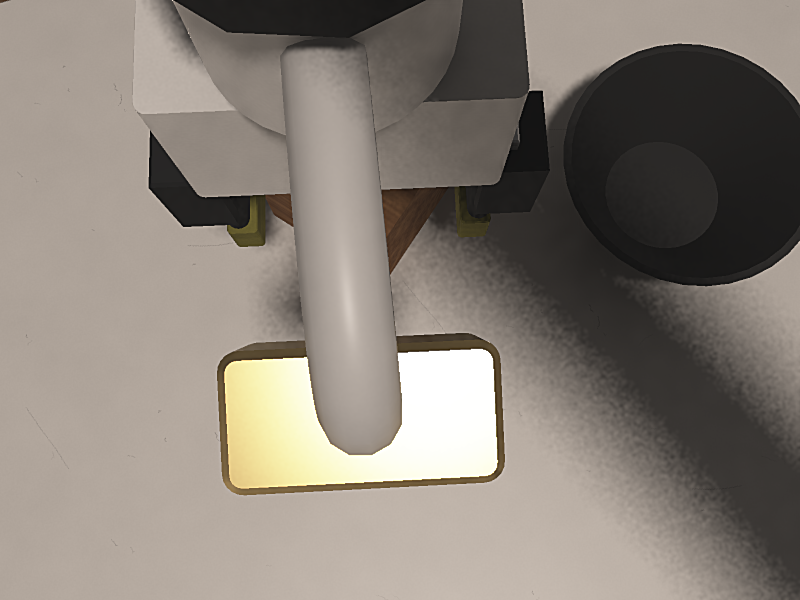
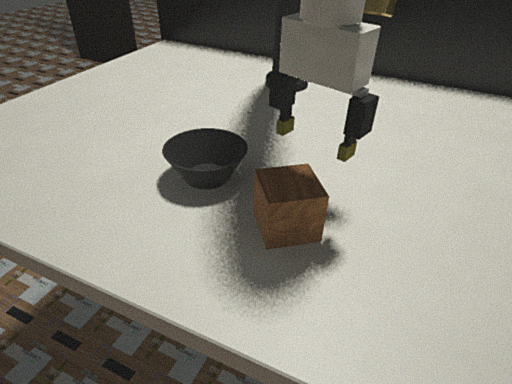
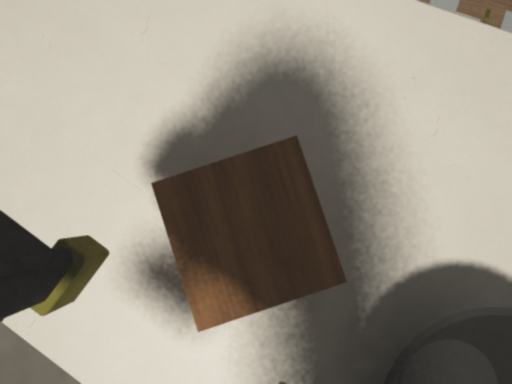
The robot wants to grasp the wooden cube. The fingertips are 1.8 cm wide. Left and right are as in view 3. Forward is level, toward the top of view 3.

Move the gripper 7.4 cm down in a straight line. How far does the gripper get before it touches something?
All the way
